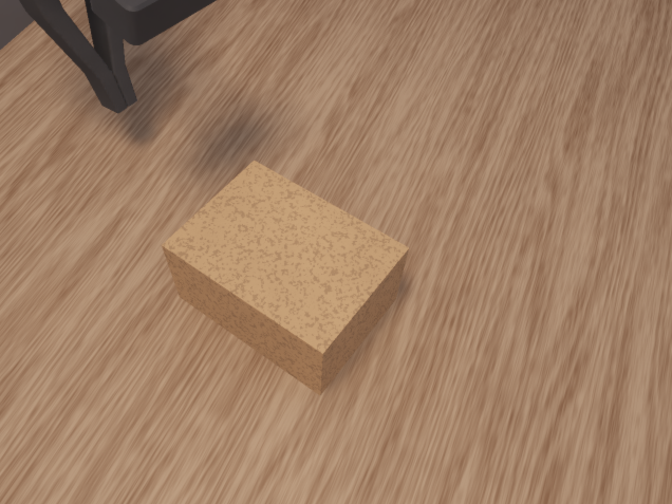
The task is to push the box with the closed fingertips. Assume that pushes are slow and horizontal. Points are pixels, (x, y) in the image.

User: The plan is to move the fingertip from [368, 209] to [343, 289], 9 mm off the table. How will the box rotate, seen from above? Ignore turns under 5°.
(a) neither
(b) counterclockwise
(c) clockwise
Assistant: c

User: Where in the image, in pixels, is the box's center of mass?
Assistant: [286, 274]
